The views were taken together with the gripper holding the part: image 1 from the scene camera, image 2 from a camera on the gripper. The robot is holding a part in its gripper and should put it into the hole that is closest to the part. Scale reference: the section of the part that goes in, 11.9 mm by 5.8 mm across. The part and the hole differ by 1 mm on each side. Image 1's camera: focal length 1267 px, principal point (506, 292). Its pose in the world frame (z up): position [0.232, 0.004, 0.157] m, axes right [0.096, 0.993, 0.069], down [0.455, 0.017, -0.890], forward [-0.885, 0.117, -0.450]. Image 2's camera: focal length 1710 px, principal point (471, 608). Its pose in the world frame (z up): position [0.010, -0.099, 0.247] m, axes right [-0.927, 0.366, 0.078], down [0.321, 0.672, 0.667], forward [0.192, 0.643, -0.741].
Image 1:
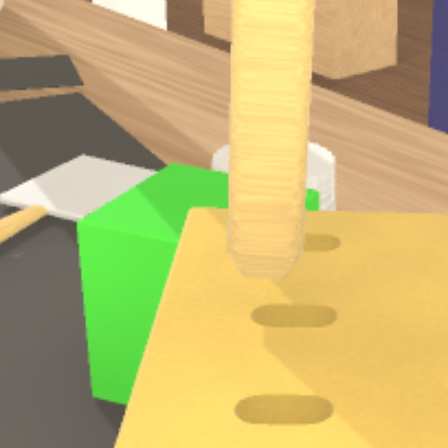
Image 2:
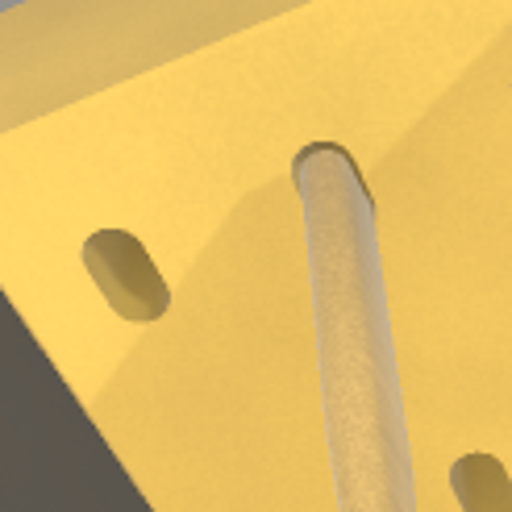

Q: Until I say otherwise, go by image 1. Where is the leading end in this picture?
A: (264, 274)
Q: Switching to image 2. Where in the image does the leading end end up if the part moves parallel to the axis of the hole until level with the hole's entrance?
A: (334, 152)
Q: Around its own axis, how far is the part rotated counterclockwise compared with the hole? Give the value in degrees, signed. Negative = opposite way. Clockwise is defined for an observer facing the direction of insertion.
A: 0
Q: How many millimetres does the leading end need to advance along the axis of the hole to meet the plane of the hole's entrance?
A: 6 mm
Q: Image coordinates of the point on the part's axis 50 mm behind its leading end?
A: (369, 443)
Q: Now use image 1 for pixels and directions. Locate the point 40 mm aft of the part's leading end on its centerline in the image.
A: (272, 28)
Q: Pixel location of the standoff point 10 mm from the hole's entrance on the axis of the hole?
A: (294, 259)
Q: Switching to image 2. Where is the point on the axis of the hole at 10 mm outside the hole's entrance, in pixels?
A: (336, 234)
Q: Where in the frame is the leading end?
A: (335, 177)
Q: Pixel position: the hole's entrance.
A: (334, 192)
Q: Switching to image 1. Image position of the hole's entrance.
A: (294, 315)
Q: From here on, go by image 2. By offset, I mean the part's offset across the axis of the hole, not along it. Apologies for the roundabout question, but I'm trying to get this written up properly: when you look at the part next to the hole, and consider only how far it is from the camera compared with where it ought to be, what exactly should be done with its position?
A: Move it farther from the camera
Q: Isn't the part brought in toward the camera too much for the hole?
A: Yes
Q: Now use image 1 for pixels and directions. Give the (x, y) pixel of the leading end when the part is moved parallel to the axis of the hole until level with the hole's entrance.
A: (265, 308)
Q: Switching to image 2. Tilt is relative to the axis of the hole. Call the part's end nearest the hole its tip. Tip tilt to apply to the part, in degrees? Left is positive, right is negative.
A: -3°
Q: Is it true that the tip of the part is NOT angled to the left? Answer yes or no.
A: no
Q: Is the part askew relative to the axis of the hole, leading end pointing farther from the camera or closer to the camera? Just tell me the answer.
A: closer
